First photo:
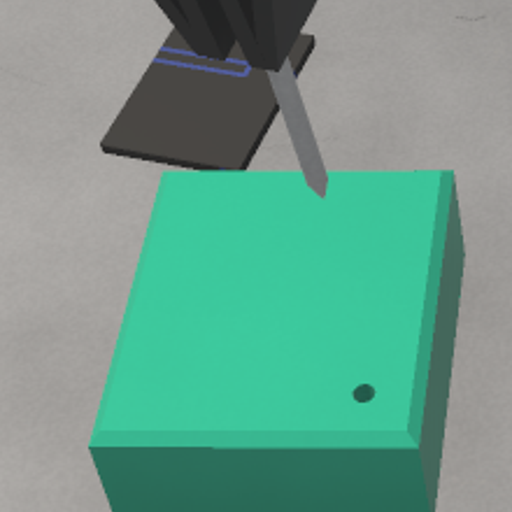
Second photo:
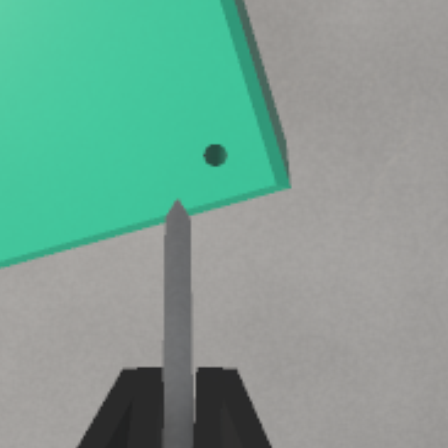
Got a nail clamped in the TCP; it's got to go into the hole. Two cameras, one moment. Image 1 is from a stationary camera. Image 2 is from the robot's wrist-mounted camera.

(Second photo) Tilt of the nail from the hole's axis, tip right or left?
Left

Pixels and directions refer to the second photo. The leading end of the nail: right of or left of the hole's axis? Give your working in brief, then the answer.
Tip at (177, 200), hole at (215, 155)
Gap along the axis ≈ 30.6 mm
Pushed straight in, it lands at (185, 113)
Its miss has a component of 32.1 px left
Scale that way ≈ 8.04 px/mm
Offset = 32.1 / 8.04 = 4.0 mm
So: Left

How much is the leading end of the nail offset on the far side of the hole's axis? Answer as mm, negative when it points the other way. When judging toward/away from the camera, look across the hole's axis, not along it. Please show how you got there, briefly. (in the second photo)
The second photo: tip at (177, 200), hole at (215, 155)
The first photo: tip at (323, 197), hole at (363, 393)
Let g be the gap along the axis, d the offset away from the second photo's camera, and s the offset to the right in the second photo
s ≈ -4.0 mm
In the second photo it looks 4.9 mm out along the axis: 0.32 g + 0.95 d + 0.03 s = 4.9
In the first photo it looks 24.0 mm out along the axis: 0.62 g - 0.63 d - 0.47 s = 24.0
Solving: g = 30.6 mm, d = -5.0 mm
So: -5.0

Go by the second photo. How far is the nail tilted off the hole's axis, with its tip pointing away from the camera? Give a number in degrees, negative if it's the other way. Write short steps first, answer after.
Tip at (177, 200)
30 mm back along its center line: (177, 374)
If it were straight, that would be at (166, 321)
The difference has a component of 55.4 px away from the camera
At about 10.2 px/mm, that's 55.4 / 10.2 = 5.4 mm
Its rear end leans asin(5.4 / 30) = 10° that way, so its tip points toward the camera
So: -10
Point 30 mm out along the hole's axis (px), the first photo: (332, 239)
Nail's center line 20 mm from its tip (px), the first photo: (290, 103)
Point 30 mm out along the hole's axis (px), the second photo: (212, 246)
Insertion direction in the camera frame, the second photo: [0.00, -0.36, 0.93]
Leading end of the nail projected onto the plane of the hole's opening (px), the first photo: (355, 355)
